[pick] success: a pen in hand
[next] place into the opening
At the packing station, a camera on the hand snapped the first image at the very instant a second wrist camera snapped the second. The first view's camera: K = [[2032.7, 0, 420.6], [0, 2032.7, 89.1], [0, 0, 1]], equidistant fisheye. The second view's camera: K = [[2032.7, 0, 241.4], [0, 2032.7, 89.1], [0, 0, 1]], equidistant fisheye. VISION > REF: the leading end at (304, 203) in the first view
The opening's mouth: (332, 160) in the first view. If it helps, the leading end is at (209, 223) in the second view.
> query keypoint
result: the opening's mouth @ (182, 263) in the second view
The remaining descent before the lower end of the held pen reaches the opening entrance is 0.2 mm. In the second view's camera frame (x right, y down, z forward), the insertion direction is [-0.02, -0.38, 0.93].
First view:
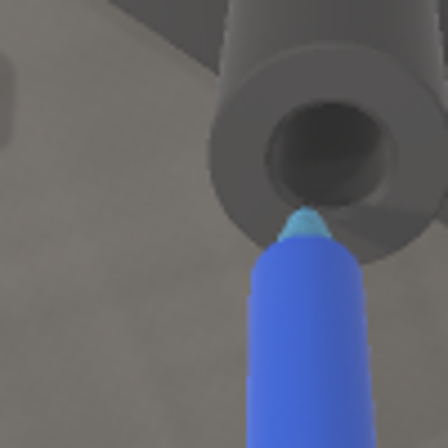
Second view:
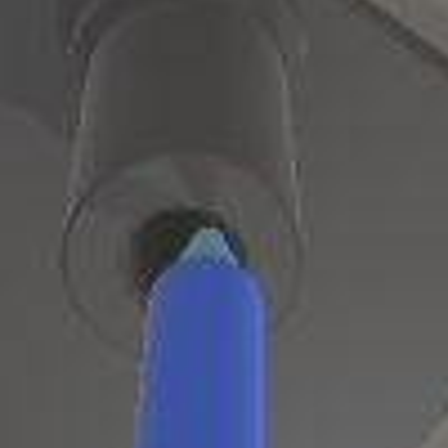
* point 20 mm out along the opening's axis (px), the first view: (331, 281)
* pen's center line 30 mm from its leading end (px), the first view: (309, 404)
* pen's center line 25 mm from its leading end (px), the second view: (200, 387)
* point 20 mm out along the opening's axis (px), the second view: (179, 394)
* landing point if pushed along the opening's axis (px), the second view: (209, 222)
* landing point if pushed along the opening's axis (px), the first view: (304, 202)
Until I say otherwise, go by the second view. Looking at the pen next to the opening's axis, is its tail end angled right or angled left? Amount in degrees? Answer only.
left, 1 degree
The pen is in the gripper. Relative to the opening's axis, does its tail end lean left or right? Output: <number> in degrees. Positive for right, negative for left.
-1
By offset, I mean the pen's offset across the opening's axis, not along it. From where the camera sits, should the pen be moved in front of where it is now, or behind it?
behind
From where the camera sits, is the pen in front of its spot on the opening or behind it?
in front
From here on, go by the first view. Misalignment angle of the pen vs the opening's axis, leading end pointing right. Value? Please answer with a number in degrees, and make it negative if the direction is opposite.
-1
